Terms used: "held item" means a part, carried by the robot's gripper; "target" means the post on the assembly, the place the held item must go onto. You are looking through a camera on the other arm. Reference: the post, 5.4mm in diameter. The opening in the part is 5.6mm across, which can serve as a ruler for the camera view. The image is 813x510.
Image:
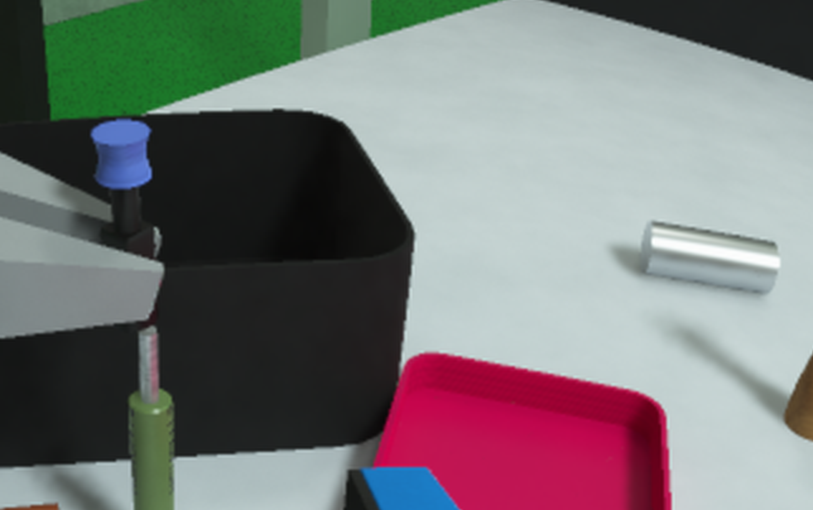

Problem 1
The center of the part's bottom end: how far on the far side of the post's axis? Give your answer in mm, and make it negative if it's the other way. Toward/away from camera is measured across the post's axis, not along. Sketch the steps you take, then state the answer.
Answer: Lower end at (133, 317), post at (147, 330)
Gap along the axis ≈ 4.7 mm
Pushed straight on, it lands at (133, 331)
Its miss has a component of 0.1 px towards the camera
Scale that way ≈ 1.87 px/mm
Offset = 0.1 / 1.87 = 0.1 mm
Answer: -0.1
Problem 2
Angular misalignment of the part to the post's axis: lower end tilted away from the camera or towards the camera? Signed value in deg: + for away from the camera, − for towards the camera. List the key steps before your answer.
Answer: If it were straight, the part would be seen about 59° from end-on
It's seen about 55° from end-on
Its upper end leans 59 - 55 = 4° towards the camera, so its lower end points away from the camera
Answer: 4
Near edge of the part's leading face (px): (133, 332)
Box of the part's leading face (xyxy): [107, 302, 158, 332]
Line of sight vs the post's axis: 58°
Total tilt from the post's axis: 5°
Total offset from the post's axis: 3.8 mm
